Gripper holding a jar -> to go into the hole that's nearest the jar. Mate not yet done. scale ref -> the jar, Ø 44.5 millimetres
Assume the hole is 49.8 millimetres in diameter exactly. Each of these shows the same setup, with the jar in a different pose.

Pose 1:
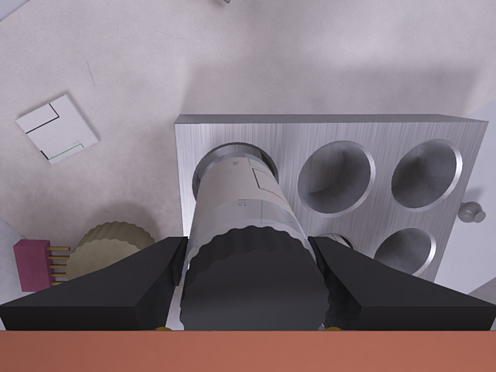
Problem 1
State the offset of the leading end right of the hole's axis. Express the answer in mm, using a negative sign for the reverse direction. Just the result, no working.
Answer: 0
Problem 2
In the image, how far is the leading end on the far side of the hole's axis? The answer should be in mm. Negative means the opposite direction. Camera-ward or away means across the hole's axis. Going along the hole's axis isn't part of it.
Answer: 0
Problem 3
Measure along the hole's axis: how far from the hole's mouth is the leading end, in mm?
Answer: 4 mm

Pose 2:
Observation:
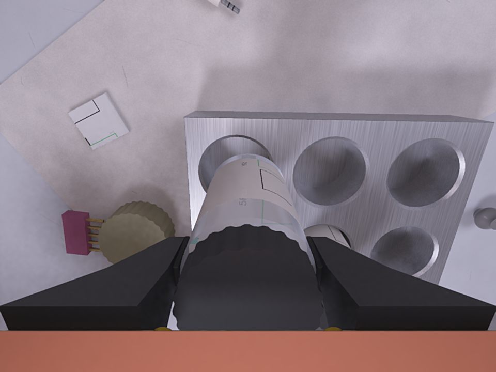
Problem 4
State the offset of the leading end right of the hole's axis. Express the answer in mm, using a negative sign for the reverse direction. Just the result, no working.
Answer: 8
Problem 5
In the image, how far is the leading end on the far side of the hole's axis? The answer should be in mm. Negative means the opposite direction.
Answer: 0
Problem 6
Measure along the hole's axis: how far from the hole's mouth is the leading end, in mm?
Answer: 28 mm

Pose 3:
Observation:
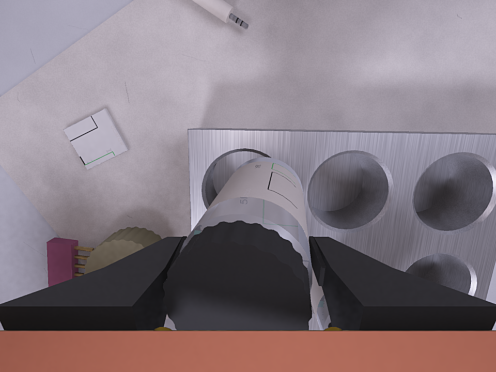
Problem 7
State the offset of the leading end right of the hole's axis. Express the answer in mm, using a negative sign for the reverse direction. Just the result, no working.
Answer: 12
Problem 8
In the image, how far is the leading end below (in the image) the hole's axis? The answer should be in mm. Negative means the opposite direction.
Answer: -1
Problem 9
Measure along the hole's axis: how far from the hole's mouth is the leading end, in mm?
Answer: Can't tell exactly when looking along the axis: probably 0 to 8 mm. A side view would settle it.

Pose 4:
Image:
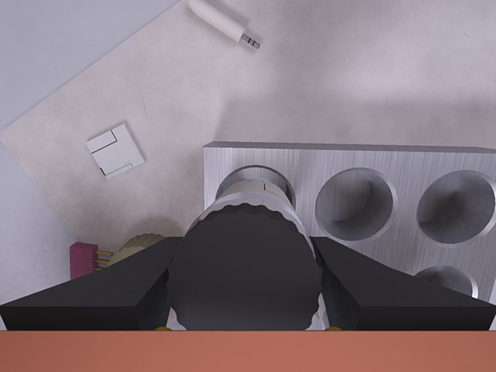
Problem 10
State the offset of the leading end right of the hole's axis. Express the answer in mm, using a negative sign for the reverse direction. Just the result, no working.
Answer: -1
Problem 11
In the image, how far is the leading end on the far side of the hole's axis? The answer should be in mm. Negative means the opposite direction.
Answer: 1
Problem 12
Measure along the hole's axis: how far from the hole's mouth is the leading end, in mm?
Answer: 13 mm

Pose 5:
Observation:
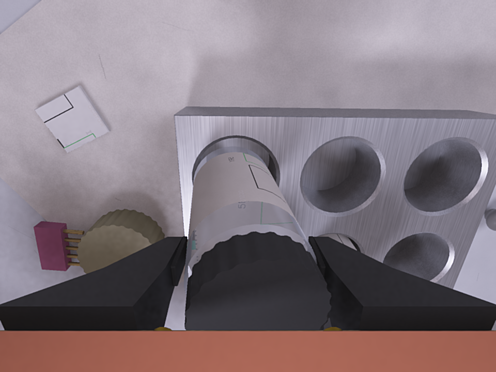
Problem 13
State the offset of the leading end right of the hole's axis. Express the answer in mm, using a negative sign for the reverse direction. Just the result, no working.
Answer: -3
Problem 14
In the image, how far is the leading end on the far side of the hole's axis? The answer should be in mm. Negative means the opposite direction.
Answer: 0
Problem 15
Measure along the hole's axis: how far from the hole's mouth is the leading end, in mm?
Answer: 4 mm

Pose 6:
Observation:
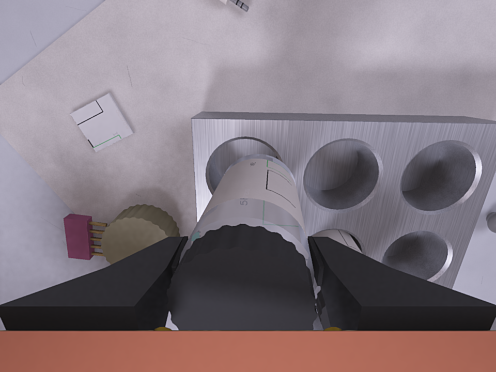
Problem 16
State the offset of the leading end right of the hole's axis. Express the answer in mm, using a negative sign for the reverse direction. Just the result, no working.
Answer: 8
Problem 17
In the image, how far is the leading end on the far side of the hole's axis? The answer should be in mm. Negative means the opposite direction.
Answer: 1
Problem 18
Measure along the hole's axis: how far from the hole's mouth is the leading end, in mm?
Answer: 21 mm

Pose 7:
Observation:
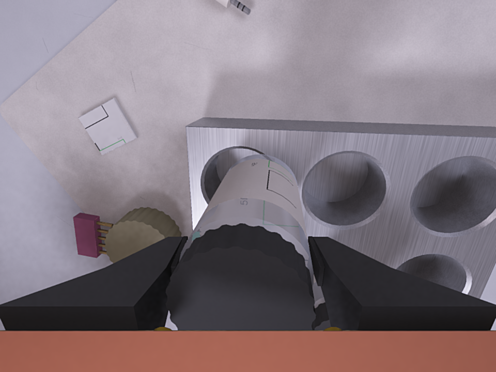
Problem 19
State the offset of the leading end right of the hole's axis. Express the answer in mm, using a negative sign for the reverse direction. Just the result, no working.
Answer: 12
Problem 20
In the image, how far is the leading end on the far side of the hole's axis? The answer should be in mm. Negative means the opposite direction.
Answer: -6
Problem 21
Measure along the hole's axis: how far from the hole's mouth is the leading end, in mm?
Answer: 11 mm

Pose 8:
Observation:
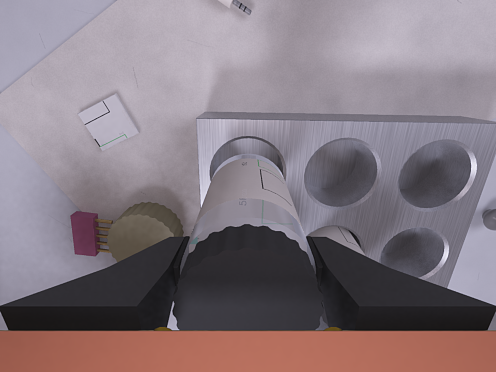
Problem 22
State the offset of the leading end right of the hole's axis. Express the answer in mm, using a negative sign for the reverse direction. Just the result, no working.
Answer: 0
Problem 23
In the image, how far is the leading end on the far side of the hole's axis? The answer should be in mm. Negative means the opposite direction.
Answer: 0
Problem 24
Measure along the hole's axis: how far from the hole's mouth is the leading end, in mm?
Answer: 27 mm
